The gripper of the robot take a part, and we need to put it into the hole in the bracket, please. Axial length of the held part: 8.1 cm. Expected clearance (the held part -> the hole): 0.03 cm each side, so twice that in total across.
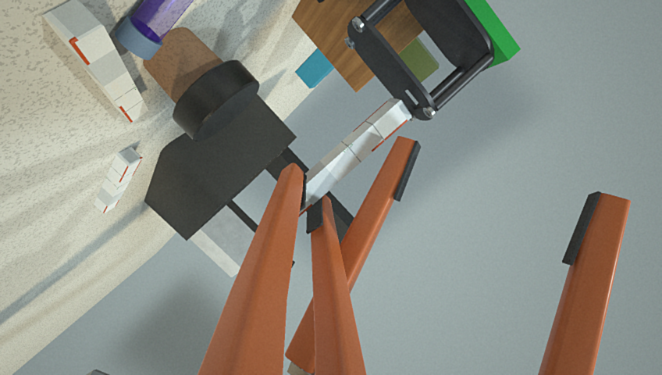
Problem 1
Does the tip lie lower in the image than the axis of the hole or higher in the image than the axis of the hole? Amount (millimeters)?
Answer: 0.8 mm higher
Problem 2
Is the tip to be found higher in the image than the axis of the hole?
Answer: Yes
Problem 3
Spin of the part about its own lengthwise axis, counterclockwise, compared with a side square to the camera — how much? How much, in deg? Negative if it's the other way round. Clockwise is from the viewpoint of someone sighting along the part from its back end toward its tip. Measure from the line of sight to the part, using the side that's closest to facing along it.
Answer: -24
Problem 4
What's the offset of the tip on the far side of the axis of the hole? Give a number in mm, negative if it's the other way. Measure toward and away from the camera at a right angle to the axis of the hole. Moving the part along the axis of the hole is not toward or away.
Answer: -0.8
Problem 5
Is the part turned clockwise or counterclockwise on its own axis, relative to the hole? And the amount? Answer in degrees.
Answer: 17 degrees clockwise
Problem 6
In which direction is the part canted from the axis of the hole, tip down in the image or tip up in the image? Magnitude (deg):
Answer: 1 degree down
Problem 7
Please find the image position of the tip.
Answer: [401, 106]
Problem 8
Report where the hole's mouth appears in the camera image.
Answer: [411, 100]
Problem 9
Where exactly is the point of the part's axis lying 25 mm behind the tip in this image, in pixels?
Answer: [364, 139]
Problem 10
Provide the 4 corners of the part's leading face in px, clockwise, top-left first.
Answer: [392, 97], [401, 100], [411, 115], [402, 112]
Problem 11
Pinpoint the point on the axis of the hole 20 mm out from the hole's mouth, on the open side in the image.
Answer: [382, 126]
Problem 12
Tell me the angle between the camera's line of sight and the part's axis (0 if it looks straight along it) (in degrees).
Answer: 74
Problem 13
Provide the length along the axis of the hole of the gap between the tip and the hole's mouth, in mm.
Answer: 5.9
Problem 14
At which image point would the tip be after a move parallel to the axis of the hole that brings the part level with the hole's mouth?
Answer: [410, 98]
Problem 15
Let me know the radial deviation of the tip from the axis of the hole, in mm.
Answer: 1.1
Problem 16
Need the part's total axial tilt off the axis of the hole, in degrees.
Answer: 1
